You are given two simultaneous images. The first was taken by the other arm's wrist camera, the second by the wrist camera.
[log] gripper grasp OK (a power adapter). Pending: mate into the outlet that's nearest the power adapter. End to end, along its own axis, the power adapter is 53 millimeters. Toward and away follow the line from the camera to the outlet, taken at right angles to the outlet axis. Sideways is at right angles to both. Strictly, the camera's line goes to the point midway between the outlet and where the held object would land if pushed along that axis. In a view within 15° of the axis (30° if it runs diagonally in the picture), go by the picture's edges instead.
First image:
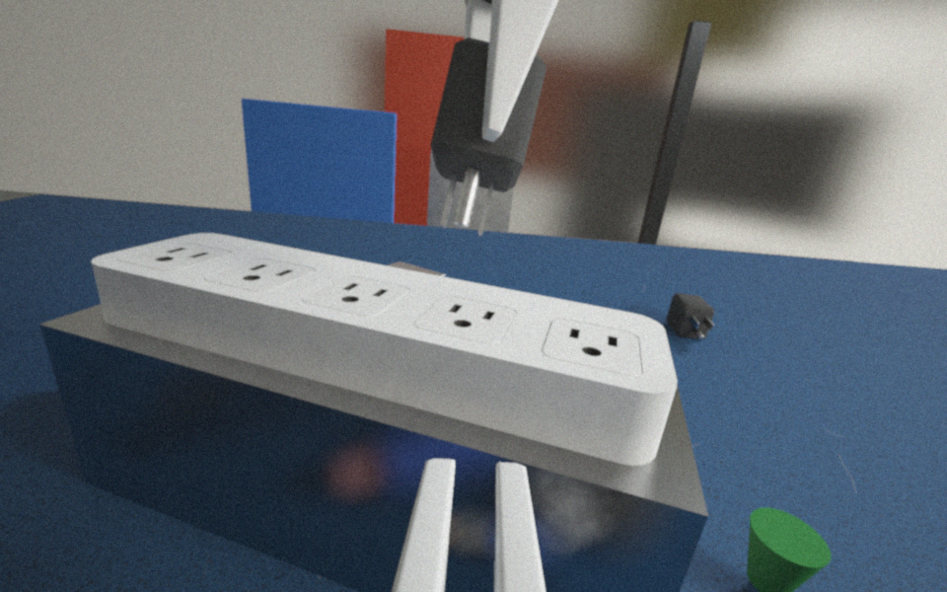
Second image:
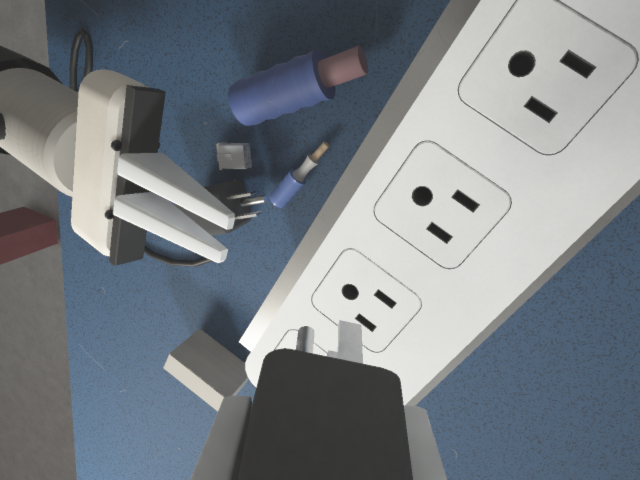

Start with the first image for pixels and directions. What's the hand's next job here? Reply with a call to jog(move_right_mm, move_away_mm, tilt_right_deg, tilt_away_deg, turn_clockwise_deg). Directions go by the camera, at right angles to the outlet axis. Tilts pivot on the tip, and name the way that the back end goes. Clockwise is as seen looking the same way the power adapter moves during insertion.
jog(4.9, 2.8, -8, -22, 14)
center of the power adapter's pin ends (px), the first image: (461, 229)
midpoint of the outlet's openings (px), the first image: (467, 317)
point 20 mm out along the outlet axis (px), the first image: (472, 263)
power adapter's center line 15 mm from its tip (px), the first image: (471, 183)
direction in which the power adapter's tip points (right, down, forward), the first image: [-0.23, 0.97, -0.01]
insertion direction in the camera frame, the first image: [-0.09, 0.93, 0.36]
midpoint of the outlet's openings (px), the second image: (363, 302)
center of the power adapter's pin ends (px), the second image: (326, 334)
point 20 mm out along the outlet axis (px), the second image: (344, 331)
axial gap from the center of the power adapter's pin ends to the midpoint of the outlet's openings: 32.0 mm
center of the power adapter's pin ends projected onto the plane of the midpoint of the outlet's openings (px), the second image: (359, 287)
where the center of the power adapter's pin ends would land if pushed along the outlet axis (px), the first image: (453, 319)

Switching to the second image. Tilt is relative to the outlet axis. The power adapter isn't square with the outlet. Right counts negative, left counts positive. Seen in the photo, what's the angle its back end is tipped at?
-23°

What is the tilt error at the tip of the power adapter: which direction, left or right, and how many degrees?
Left, 23°
